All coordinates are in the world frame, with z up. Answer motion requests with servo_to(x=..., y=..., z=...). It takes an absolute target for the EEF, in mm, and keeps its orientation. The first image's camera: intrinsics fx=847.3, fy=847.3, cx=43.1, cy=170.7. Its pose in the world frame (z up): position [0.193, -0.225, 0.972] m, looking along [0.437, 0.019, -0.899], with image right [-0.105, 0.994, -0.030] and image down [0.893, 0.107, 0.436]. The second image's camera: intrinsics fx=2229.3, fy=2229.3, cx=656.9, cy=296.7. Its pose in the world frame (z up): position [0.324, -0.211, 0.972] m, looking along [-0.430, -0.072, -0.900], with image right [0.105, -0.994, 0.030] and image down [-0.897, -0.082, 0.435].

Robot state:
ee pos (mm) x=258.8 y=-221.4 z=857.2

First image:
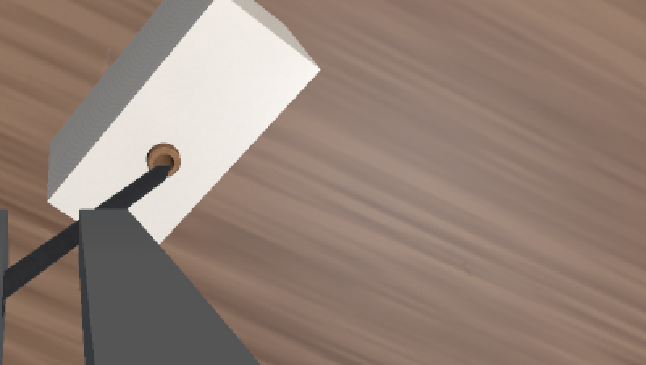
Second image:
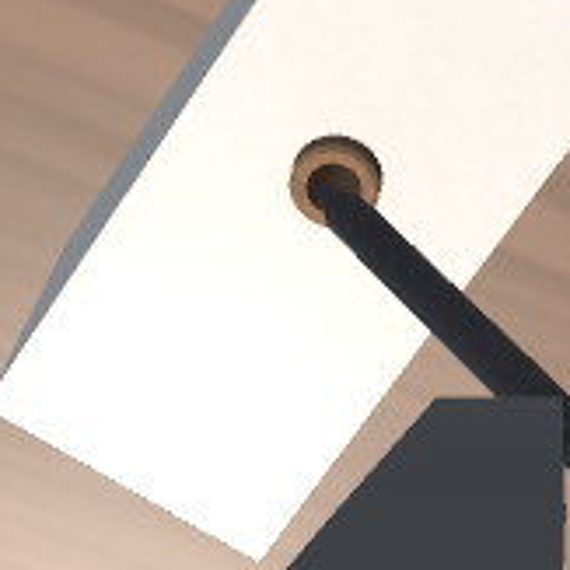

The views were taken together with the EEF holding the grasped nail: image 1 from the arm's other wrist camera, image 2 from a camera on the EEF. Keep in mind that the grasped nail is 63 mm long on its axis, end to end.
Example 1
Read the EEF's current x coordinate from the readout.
258.8

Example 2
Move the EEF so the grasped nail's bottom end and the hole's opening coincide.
servo_to(x=258.5, y=-222.5, z=856.8)
